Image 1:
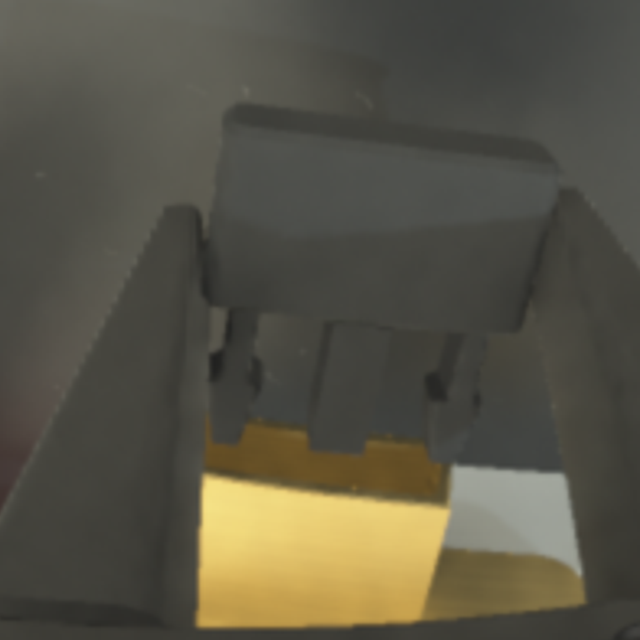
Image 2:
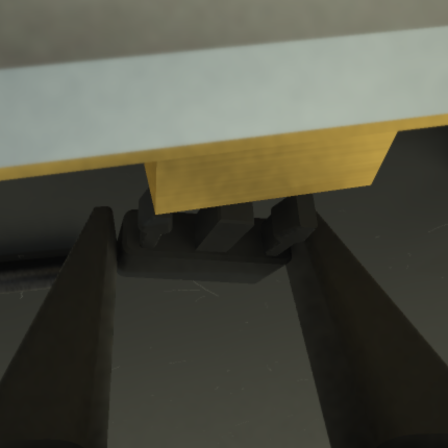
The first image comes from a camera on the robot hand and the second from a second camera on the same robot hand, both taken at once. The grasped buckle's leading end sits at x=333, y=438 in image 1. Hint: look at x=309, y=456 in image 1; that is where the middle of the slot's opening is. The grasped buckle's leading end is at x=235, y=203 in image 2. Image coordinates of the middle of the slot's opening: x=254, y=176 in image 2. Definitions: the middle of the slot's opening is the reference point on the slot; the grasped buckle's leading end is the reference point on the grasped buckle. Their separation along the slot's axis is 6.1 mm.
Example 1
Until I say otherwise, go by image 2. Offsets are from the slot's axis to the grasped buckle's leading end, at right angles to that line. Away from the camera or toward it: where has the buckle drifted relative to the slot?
Toward it
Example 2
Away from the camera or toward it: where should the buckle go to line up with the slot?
Away from it
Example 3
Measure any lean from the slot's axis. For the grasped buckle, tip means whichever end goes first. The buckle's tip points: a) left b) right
b
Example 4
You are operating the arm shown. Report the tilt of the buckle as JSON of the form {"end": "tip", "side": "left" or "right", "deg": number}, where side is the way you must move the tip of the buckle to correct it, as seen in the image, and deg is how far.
{"end": "tip", "side": "left", "deg": 13}
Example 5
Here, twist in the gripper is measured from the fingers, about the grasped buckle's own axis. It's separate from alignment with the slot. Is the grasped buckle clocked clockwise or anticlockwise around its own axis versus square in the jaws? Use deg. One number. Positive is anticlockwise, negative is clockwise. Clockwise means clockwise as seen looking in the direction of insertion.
2
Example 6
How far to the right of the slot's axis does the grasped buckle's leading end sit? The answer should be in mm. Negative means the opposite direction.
-2.3
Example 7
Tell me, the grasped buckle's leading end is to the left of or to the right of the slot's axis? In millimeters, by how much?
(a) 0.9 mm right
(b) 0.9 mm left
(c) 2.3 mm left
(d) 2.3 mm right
c
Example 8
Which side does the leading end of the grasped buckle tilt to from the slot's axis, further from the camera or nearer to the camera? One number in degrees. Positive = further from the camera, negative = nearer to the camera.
-14
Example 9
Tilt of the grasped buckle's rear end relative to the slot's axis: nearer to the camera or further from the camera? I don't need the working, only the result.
further
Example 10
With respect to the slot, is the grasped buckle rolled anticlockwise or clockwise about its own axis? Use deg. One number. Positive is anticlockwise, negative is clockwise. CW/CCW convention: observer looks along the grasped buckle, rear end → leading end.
10
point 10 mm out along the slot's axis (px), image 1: x=312, y=412
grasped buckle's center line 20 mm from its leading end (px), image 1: x=361, y=305
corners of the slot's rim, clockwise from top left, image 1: x=188, y=415, x=442, y=448, x=438, y=496, x=174, y=461
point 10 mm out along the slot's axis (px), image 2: x=246, y=210
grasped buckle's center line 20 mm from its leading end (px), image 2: x=209, y=235
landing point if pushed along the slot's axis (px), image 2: x=240, y=181
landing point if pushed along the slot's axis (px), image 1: x=331, y=464
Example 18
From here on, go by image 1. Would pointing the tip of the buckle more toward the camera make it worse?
Yes
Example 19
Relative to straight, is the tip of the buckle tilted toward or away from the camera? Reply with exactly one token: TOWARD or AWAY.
TOWARD
